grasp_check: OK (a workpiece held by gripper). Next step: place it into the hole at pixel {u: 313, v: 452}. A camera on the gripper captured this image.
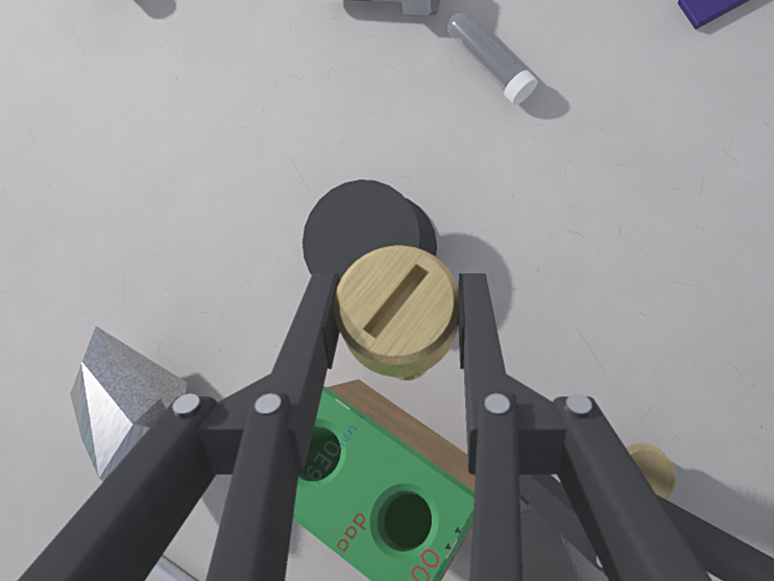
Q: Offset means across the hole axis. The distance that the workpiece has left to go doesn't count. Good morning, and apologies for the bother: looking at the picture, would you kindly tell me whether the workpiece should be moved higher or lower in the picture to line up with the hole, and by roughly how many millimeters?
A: Lower, by 27.9 mm
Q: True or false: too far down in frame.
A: False
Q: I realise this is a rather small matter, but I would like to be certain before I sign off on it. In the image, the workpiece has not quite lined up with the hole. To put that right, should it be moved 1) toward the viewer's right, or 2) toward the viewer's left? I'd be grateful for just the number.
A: 2
